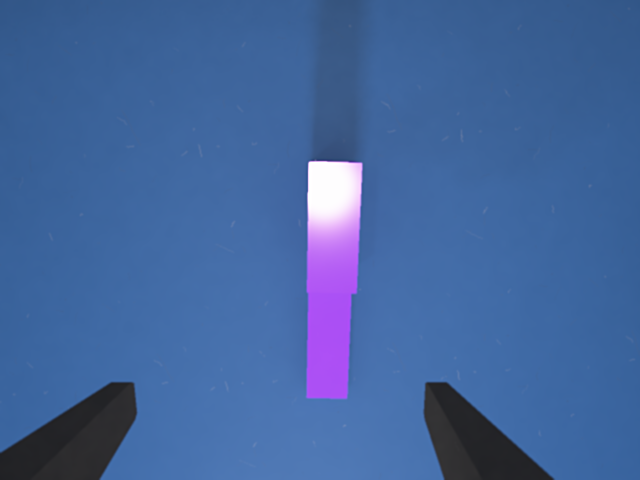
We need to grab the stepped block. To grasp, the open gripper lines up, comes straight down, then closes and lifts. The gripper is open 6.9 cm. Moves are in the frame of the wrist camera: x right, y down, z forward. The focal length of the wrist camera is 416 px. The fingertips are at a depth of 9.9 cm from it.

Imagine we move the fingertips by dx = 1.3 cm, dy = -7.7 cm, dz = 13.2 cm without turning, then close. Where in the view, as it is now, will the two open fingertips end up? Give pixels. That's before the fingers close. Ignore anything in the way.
[264, 169] and [388, 169]

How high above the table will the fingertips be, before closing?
2.8 cm

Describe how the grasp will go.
It's held firmly, and lifts cleanly.

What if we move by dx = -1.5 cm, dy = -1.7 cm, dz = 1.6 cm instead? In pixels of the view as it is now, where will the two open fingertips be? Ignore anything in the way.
[107, 314] and [356, 314]
